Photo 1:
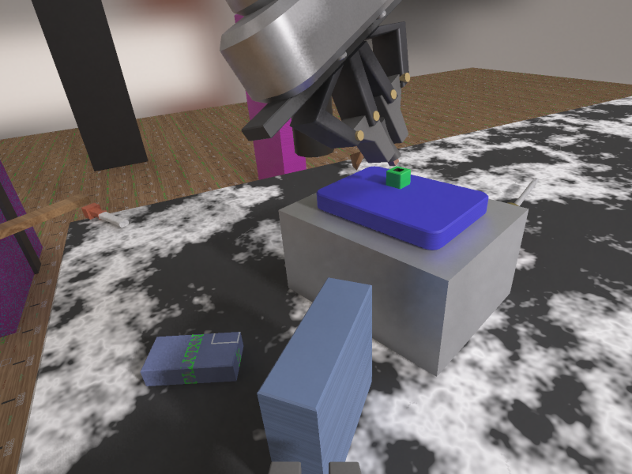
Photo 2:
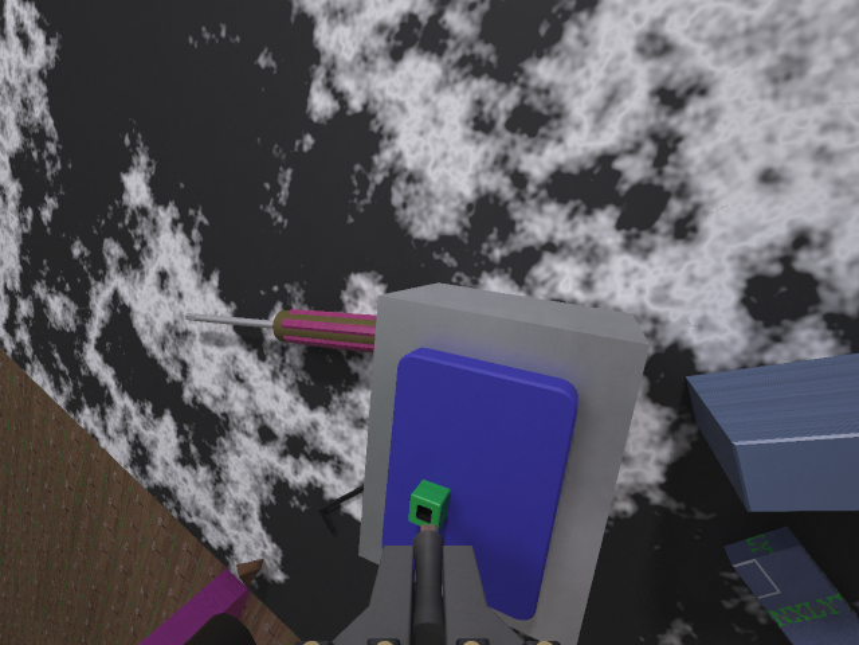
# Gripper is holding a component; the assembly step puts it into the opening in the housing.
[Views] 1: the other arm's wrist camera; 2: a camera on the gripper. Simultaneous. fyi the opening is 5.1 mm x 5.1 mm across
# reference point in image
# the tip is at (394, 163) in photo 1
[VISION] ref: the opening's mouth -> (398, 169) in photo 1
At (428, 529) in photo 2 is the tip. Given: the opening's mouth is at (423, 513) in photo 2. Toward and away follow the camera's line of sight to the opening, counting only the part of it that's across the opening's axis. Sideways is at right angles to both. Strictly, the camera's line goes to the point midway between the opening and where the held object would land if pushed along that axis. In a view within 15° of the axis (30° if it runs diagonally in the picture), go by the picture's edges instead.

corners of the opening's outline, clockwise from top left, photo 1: (392, 170), (397, 167), (404, 169), (399, 172)
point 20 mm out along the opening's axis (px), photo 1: (399, 134)
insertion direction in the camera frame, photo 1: [0.07, 0.87, 0.50]
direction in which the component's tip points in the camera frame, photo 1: [0.49, 0.68, 0.55]
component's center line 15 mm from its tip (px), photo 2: (428, 581)
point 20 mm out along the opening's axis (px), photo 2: (393, 560)
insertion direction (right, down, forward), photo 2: [0.39, -0.17, 0.90]
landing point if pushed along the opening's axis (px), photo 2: (434, 519)
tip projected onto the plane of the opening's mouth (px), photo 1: (394, 171)
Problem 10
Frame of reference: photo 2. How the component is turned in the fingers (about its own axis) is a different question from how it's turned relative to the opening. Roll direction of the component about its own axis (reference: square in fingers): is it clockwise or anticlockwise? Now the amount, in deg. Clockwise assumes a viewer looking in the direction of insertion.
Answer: Hard to tell from this view: probably between 11° clockwise and 17° anticlockwise. I'd look again from closer, or from another side.
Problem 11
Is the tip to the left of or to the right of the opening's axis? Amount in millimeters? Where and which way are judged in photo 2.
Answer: right, 3.6 mm
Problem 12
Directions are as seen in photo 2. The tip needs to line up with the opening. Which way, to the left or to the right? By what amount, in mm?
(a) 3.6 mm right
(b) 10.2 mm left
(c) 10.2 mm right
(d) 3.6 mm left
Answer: d
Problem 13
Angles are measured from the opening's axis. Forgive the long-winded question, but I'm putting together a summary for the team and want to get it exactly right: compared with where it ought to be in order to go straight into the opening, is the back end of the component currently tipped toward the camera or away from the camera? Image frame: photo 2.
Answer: Away
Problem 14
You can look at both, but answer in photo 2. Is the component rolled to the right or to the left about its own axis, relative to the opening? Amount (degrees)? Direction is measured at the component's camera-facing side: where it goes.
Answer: Can't tell exactly from this view: somewhere between 12° left and 16° right. A closer look or another angle would help.
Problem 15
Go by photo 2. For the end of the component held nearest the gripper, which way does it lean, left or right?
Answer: right
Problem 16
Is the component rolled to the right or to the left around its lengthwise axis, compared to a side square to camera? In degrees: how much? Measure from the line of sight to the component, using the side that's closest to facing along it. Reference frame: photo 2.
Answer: Unclear from this view: somewhere between 10° left and 18° right. A closer look or another angle would help.
